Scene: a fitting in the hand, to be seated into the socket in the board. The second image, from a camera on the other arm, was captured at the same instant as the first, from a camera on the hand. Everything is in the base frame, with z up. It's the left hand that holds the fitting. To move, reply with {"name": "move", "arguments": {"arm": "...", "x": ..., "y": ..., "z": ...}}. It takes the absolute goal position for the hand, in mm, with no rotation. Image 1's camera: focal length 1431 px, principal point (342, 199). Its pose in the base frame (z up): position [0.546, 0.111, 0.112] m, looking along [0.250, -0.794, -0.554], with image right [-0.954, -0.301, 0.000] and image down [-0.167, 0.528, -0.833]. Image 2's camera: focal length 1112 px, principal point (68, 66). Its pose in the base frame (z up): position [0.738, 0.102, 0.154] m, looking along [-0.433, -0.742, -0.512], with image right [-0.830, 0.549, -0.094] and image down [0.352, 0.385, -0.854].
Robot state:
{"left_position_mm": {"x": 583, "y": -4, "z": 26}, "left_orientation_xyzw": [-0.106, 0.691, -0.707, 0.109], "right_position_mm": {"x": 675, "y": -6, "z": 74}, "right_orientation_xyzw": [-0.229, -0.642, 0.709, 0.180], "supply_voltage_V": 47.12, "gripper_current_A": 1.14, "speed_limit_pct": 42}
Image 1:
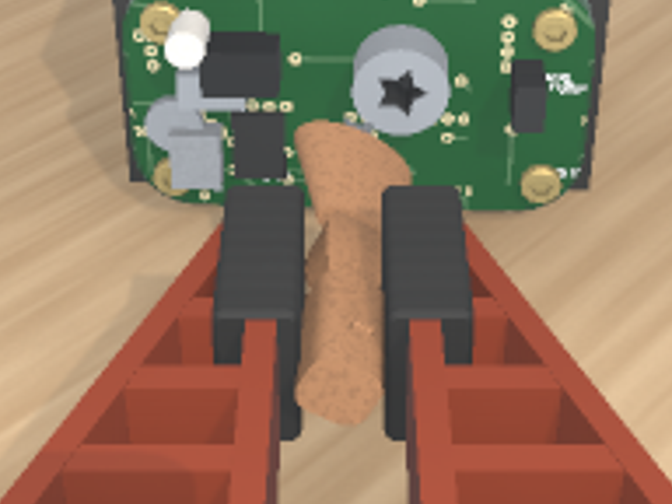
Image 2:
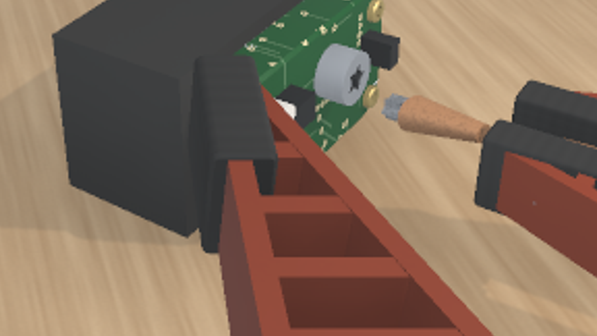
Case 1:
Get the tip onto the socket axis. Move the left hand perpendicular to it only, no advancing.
{"name": "move", "arguments": {"arm": "left", "x": 578, "y": -5, "z": 26}}
